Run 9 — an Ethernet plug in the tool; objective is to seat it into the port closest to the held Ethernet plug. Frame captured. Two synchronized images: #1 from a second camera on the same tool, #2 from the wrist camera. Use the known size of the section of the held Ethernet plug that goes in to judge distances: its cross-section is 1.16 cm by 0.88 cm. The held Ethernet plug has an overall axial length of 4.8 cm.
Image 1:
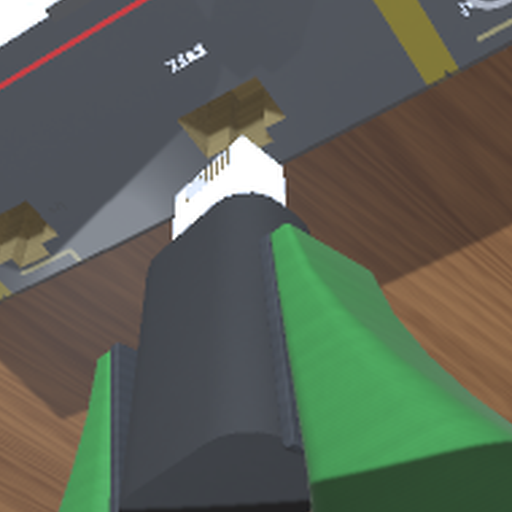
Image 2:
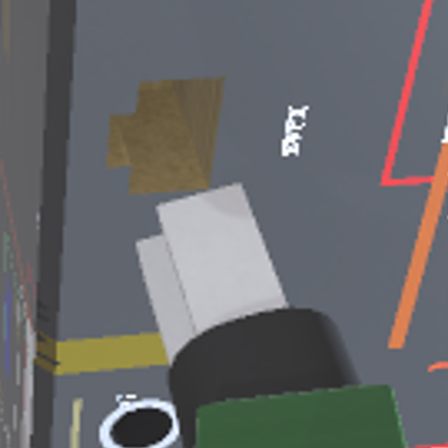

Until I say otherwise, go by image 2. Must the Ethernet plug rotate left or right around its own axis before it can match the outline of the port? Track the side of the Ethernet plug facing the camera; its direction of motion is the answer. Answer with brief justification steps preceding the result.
Across its leading end, its midline runs from (153, 256) to (261, 227)
Matched to the port, that would run from (152, 247) to (260, 236)
So it's rolled about 14° left
Answer: Right
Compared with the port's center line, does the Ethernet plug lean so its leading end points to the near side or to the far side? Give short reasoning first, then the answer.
If it were straight, the Ethernet plug would be seen about 45° from end-on
It's seen about 48° from end-on
Its tail end leans 48 - 45 = 3° to the far side, so its leading end points to the near side
Answer: Near side
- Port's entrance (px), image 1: (231, 118)
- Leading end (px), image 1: (229, 180)
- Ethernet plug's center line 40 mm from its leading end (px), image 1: (225, 429)
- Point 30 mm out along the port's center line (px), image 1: (223, 271)
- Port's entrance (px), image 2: (175, 137)
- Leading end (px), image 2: (207, 242)
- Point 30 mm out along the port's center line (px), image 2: (265, 403)
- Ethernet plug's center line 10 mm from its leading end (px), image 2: (240, 338)
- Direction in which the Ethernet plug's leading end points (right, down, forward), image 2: [-0.21, -0.68, 0.70]
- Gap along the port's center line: 13.3 mm
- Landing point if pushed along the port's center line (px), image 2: (172, 137)
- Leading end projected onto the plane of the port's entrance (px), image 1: (232, 120)
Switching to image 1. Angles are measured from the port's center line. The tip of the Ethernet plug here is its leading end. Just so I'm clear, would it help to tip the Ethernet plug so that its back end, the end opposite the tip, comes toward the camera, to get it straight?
No
